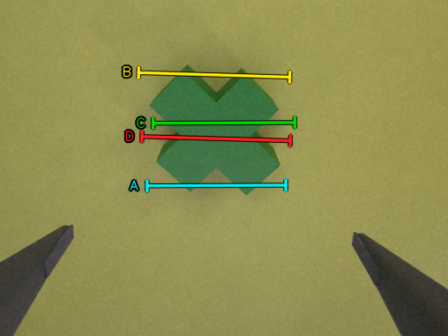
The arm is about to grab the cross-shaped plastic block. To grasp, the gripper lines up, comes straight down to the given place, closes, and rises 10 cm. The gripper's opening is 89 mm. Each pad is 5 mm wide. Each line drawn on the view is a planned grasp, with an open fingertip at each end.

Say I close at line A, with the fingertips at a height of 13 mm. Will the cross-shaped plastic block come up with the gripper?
No
